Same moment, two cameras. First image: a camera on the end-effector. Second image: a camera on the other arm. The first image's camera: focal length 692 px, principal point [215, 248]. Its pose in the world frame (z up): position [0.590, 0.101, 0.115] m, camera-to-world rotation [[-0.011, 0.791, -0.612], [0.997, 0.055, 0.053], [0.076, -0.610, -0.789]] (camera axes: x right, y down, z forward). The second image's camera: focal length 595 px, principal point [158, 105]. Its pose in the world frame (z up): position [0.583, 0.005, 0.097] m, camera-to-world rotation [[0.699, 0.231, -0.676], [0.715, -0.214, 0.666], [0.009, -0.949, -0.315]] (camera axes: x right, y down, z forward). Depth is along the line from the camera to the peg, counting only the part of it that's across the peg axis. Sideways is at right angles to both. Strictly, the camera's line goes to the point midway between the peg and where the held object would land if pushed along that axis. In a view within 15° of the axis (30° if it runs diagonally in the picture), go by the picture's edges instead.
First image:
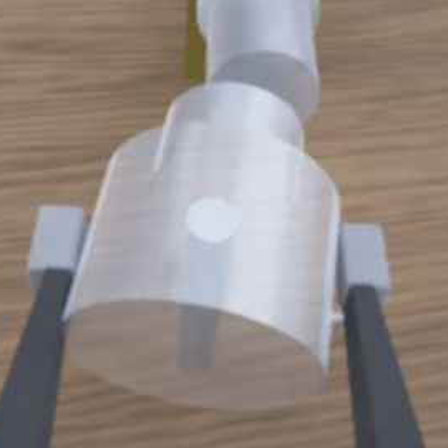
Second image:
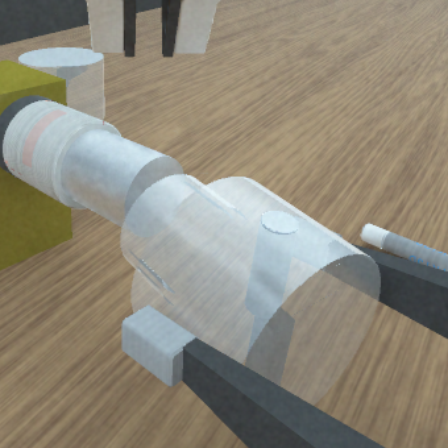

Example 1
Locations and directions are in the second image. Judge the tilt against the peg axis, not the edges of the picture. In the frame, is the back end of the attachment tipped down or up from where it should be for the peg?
down
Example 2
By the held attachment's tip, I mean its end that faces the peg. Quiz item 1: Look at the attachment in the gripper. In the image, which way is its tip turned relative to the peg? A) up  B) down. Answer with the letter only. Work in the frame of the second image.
A
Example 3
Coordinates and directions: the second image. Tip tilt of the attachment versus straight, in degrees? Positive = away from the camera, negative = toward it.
+2°
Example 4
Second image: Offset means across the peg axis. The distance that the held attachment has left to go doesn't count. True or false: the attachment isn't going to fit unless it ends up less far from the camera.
False
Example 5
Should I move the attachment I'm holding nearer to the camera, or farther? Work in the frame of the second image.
I should move it farther.
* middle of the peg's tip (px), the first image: [262, 98]
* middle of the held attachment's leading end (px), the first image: [234, 131]
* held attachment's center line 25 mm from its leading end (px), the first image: [216, 226]
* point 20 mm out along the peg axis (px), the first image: [265, 161]
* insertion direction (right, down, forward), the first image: [0.01, -0.79, 0.61]
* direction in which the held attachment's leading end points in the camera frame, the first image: [0.16, -0.85, 0.51]
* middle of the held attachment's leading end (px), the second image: [164, 221]
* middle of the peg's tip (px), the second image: [156, 197]
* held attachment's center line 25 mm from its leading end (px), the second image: [222, 271]
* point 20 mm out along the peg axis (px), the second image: [206, 221]
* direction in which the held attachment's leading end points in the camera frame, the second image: [-0.59, -0.38, 0.72]
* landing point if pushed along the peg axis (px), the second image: [141, 209]
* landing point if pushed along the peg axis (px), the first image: [234, 102]
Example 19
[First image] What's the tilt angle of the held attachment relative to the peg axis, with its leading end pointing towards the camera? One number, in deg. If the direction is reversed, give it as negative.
+6
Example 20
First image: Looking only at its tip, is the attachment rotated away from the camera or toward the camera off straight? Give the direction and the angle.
Toward the camera, 6°
